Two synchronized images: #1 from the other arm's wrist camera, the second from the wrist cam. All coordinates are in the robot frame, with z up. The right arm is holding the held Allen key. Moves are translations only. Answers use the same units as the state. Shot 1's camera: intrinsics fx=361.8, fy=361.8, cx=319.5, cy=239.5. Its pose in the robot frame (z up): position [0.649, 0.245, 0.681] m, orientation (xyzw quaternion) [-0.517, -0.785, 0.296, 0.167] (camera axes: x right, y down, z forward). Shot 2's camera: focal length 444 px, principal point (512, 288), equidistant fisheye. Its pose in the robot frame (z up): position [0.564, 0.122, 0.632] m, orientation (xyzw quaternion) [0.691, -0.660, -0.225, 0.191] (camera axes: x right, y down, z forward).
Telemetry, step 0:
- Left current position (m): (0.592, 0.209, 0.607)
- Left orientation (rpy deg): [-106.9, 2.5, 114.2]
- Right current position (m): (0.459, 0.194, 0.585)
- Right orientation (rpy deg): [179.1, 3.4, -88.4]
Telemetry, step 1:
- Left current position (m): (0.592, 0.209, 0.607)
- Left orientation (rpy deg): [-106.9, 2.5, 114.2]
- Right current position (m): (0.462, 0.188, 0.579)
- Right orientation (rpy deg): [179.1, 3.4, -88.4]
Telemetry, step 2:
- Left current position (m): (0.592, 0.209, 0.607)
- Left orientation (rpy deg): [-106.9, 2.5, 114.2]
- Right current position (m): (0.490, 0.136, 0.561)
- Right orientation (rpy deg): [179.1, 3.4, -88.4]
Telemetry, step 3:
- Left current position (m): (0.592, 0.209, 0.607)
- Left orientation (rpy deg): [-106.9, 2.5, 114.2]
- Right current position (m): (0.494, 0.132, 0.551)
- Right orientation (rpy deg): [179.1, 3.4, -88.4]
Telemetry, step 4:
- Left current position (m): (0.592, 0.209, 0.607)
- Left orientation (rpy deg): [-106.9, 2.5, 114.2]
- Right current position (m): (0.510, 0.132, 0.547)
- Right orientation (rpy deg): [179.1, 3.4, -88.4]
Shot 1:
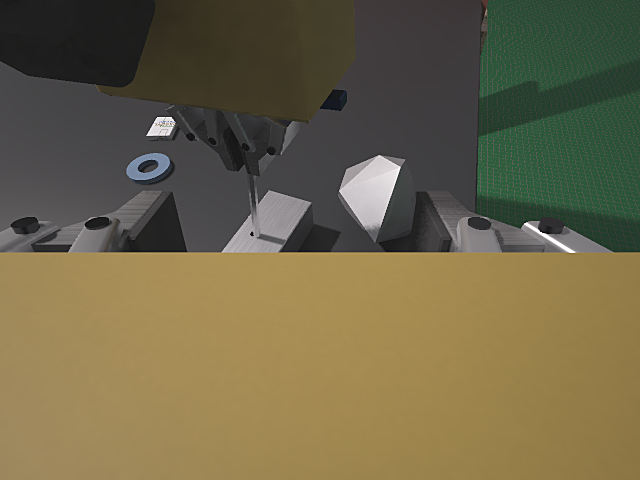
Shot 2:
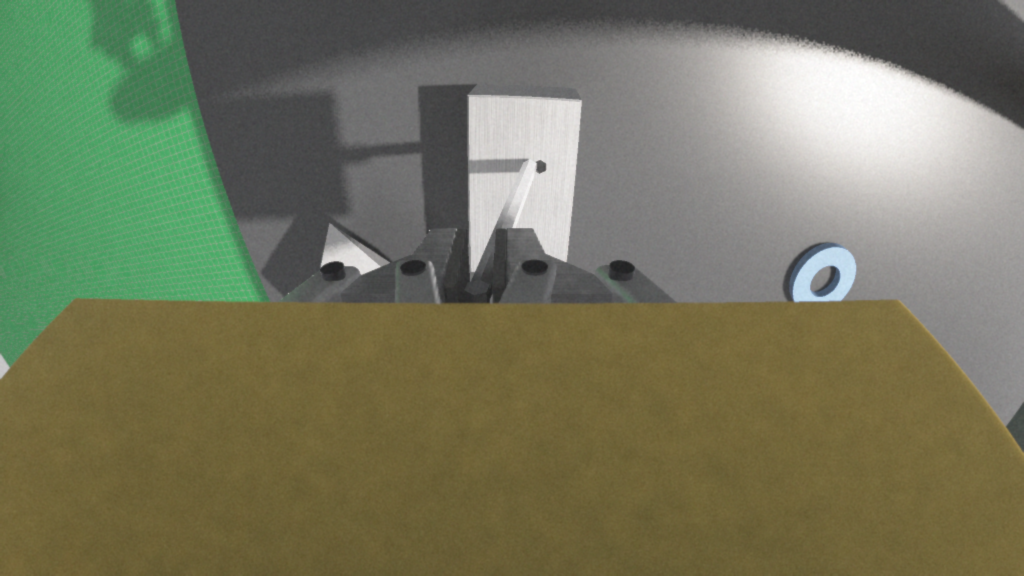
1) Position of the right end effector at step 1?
(0.462, 0.188, 0.579)
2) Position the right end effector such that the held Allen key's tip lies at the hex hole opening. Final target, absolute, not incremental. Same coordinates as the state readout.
(0.510, 0.128, 0.547)
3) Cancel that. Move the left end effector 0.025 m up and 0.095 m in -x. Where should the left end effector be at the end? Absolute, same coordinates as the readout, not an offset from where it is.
(0.497, 0.209, 0.632)
